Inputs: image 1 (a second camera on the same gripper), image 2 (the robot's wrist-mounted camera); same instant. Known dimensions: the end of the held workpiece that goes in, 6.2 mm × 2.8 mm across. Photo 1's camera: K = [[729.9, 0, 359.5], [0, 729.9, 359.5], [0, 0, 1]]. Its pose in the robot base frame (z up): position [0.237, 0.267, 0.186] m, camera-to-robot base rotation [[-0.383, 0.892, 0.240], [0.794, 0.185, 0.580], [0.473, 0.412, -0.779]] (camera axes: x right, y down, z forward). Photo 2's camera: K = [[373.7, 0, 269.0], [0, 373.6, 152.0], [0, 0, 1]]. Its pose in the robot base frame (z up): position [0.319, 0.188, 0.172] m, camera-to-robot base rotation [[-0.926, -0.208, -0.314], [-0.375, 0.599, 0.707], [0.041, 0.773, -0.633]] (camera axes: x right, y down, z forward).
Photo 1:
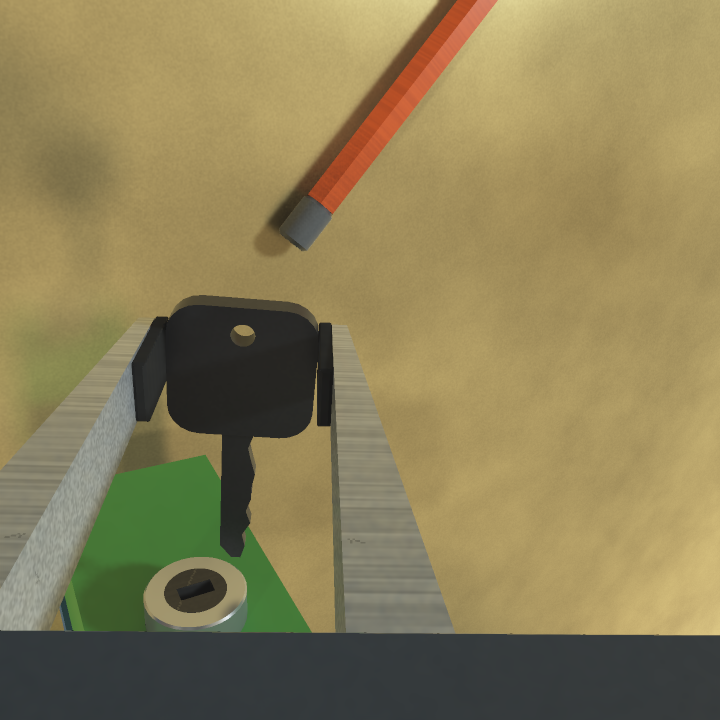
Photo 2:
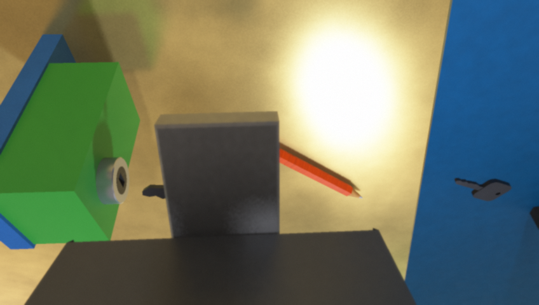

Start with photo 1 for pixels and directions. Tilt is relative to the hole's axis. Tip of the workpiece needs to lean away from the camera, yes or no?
No
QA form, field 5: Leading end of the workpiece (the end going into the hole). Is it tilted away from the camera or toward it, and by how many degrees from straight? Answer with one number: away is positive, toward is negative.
3.6°
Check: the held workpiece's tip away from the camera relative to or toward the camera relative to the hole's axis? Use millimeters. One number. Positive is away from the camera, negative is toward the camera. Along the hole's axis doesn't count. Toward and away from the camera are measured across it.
+1.7
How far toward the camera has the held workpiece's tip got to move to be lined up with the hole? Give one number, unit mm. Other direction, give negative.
+1.7
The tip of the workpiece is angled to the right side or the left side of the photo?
It is angled to the left side.
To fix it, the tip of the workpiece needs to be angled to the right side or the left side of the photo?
It needs to be angled to the right side.
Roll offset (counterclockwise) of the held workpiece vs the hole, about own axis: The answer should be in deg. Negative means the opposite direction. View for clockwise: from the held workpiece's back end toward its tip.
-25.4
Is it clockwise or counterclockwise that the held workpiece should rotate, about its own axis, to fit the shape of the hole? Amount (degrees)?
25.4° counterclockwise
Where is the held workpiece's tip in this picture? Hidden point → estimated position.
[236, 551]
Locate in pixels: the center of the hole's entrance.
[195, 589]
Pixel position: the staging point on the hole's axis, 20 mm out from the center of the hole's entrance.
[192, 507]
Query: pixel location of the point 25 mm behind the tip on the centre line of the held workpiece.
[239, 449]
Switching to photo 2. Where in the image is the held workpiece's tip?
[143, 191]
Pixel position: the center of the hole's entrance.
[121, 180]
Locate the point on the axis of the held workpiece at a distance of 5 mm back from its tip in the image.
[154, 192]
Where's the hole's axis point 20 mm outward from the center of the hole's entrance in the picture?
[168, 179]
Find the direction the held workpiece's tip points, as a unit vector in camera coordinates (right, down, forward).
[-1.00, -0.03, 0.00]
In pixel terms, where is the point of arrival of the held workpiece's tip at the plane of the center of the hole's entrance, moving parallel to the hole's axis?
[126, 192]
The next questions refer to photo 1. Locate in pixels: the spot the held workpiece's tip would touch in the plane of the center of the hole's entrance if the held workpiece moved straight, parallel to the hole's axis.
[236, 580]
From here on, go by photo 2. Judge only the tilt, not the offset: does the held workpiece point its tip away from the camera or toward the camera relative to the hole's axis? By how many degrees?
1.7° away
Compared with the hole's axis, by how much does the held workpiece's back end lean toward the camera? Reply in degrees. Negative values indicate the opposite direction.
+1.7
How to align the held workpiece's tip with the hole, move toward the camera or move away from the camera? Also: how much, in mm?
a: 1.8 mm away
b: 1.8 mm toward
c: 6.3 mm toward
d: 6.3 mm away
c
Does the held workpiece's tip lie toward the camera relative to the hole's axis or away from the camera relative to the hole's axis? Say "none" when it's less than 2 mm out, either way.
Away
